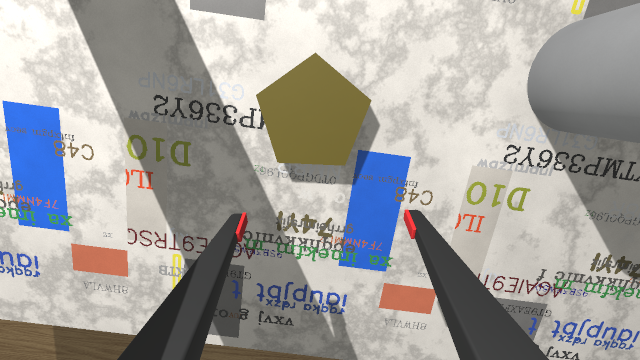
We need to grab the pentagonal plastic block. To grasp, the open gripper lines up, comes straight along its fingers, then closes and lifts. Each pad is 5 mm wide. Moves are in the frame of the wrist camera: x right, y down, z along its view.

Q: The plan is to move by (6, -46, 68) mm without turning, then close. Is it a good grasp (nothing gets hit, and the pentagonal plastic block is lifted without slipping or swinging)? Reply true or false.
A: false
